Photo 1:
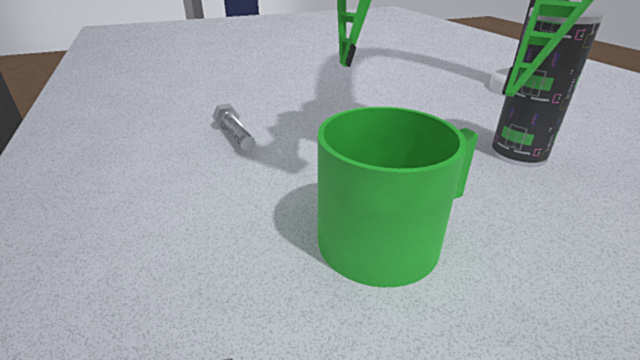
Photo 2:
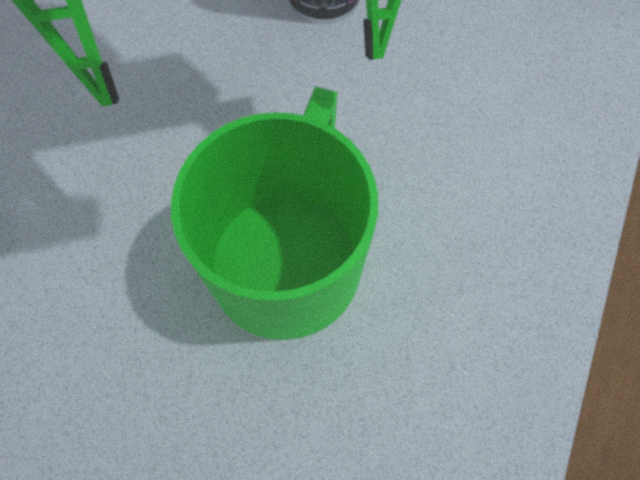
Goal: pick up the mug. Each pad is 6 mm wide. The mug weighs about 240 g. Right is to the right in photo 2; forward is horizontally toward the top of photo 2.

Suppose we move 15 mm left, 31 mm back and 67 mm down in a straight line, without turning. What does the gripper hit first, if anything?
The mug
